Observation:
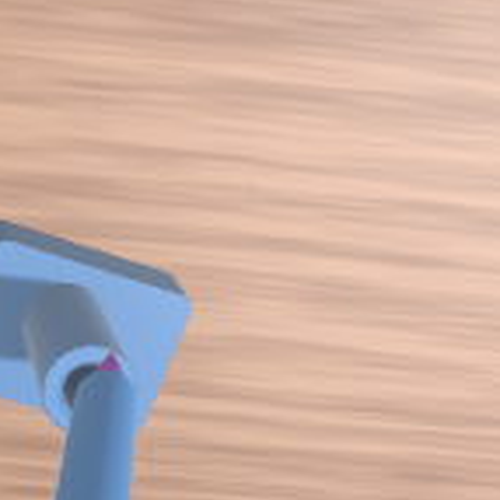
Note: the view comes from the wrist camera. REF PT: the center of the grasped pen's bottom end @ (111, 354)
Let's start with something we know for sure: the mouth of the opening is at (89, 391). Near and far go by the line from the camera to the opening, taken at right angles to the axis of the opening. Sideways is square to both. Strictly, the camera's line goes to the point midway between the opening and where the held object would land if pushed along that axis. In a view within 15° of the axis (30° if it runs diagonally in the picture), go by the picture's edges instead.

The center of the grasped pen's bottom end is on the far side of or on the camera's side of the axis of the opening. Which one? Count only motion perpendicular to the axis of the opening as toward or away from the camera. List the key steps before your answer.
Leading end at (111, 354), opening at (89, 391)
Gap along the axis ≈ 27.3 mm
Pushed straight in, it lands at (93, 312)
Its miss has a component of 71.8 px towards the camera
Scale that way ≈ 4.4 px/mm
Offset = 71.8 / 4.4 = 16.3 mm
So: camera's side

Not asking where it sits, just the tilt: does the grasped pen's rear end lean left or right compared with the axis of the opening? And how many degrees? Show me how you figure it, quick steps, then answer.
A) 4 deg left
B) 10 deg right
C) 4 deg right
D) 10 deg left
Leading end at (111, 354)
50 mm back along its center line: (98, 453)
If it were straight, that would be at (157, 457)
The difference has a component of 53.3 px left
At about 6.46 px/mm, that's 53.3 / 6.46 = 8.3 mm
Its rear end leans asin(8.3 / 50) = 10° that way, so its leading end points right
So: D

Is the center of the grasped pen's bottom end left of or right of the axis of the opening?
right

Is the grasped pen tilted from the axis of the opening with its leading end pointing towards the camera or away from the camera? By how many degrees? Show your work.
Leading end at (111, 354)
50 mm back along its center line: (98, 453)
If it were straight, that would be at (157, 457)
The difference has a component of 22.9 px towards the camera
At about 5.78 px/mm, that's 22.9 / 5.78 = 4.0 mm
Its rear end leans asin(4.0 / 50) = 5° that way, so its leading end points away from the camera
So: away, 5 deg
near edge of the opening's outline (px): (80, 368)
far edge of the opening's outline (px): (99, 415)
